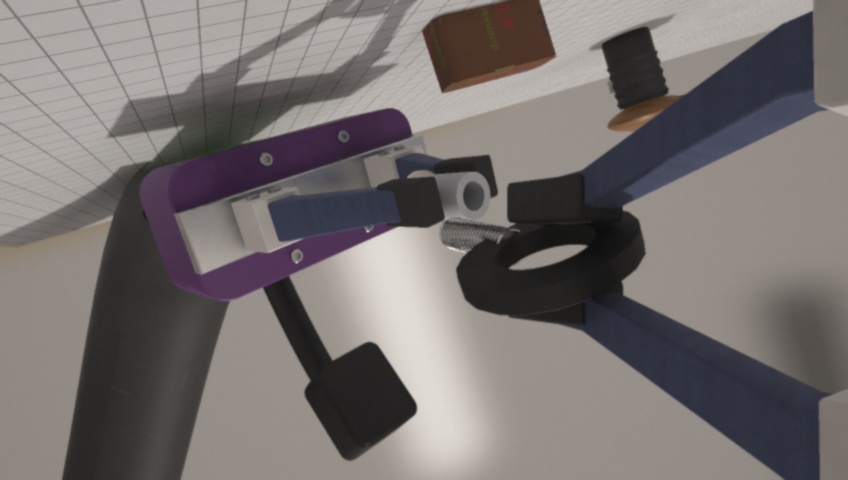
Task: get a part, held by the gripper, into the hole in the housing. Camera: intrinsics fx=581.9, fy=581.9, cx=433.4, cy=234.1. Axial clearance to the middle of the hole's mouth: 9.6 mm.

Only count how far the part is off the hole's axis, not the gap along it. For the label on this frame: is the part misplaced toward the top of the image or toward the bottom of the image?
Bottom
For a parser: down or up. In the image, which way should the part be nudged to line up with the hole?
up
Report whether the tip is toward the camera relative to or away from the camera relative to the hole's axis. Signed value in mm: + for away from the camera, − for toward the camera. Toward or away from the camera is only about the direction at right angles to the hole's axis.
-17.1
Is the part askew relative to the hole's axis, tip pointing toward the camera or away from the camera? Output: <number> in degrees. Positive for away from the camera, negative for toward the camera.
15
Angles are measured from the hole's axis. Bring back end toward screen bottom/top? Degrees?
Toward screen top, 5°
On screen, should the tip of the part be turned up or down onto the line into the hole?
down
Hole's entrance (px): [473, 195]
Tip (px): [452, 232]
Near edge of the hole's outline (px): [463, 195]
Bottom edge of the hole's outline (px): [473, 211]
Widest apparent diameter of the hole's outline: 31 px
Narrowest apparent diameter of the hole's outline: 21 px
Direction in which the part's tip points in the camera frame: [-0.45, -0.12, 0.88]
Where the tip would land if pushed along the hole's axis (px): [427, 231]
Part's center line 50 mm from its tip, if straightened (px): [641, 240]
